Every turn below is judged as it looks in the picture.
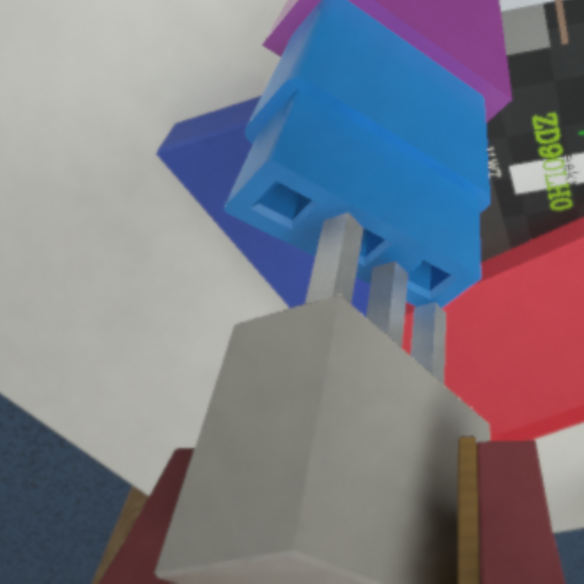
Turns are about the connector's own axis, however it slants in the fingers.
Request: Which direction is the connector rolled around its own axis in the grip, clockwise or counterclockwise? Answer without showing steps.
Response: Counterclockwise
